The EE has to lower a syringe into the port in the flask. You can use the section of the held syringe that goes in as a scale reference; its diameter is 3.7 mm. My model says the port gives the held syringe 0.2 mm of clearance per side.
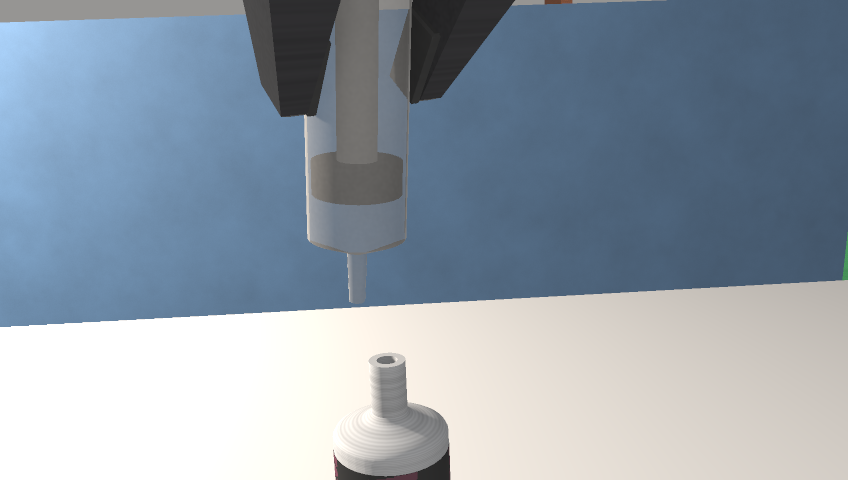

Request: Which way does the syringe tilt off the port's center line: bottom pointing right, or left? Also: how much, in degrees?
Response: Left, 3°

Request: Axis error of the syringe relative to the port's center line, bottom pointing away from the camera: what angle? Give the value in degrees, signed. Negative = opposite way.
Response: 6

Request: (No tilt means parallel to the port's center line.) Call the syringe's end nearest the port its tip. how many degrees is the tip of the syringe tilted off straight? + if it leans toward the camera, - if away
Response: -6°

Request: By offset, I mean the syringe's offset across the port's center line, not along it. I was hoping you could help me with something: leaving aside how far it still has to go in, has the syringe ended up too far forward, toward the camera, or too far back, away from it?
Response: forward

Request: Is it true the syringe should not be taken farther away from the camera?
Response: No

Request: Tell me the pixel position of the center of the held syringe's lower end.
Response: [357, 300]

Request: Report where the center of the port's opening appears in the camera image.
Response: [387, 359]

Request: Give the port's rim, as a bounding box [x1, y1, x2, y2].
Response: [376, 355, 397, 364]

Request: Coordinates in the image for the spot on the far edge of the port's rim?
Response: [386, 355]

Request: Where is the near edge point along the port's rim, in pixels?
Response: [387, 364]

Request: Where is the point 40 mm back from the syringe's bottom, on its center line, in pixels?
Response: [357, 82]

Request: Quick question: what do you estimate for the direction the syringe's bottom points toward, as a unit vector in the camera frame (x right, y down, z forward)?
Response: [-0.03, 0.95, 0.32]

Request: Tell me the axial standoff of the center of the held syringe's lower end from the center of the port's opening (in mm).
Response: 14.1 mm

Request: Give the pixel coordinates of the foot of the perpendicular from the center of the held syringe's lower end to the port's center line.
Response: [383, 292]

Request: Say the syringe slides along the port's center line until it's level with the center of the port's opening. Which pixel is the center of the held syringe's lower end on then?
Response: [361, 370]
